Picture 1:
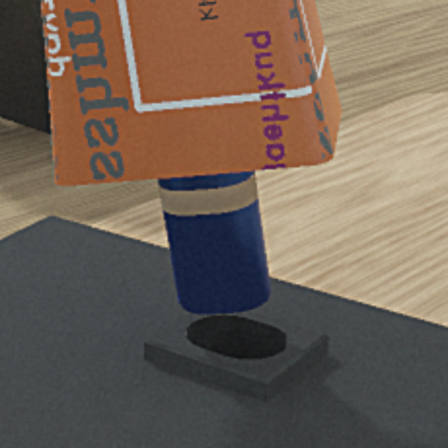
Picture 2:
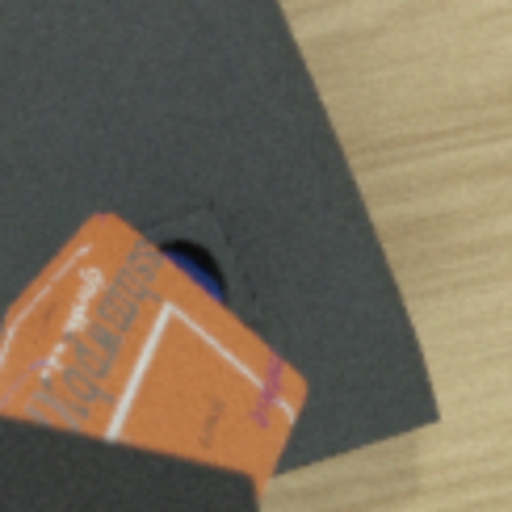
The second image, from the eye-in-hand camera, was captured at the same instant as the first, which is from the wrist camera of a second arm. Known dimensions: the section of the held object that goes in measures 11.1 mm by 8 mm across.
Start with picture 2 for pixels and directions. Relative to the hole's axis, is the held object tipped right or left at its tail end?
Left
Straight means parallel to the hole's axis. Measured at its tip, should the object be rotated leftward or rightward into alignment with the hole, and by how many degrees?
Leftward, 8°
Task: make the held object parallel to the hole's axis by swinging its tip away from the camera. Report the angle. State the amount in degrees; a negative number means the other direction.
-4
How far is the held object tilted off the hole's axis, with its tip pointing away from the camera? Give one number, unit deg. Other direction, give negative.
4
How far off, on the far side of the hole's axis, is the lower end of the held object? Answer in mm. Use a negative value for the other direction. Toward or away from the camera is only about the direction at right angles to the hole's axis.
-1.3
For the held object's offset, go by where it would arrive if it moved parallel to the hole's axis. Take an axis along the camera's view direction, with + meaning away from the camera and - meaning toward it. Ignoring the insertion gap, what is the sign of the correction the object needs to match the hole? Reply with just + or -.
+
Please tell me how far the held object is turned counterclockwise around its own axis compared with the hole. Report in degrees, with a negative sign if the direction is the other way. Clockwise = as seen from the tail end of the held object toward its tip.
25
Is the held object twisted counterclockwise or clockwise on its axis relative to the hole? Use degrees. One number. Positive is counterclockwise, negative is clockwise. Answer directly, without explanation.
25
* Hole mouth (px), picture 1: (236, 336)
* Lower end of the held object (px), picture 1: (225, 298)
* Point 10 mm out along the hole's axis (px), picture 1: (237, 258)
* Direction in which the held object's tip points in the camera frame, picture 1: [0.17, 0.92, 0.36]
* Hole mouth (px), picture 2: (186, 284)
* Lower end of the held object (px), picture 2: (180, 290)
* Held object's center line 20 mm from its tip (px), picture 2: (153, 358)
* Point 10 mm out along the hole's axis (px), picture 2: (185, 320)
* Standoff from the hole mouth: 4.6 mm
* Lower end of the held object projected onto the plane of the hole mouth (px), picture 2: (180, 274)
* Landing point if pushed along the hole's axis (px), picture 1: (225, 333)
